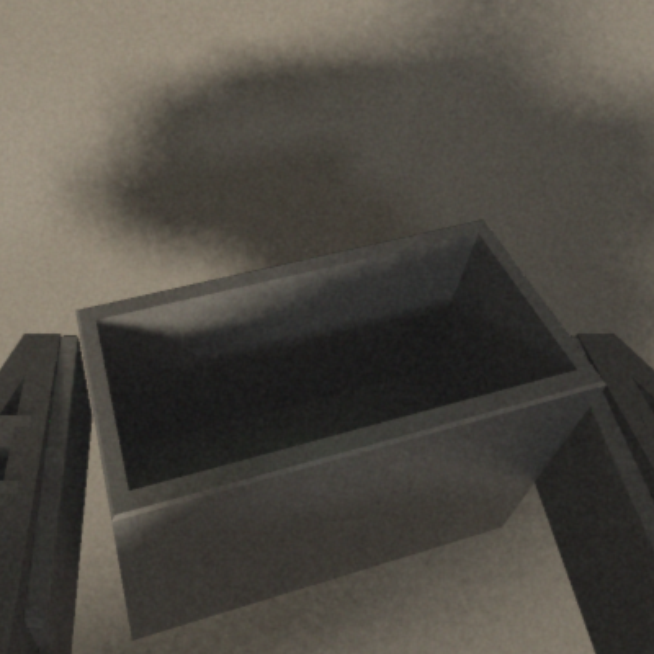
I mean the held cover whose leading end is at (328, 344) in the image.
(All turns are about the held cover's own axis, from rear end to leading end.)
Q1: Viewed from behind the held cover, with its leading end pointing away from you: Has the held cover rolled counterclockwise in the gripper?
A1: no

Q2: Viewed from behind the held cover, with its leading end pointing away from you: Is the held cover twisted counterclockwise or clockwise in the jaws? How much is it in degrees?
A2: 15° clockwise
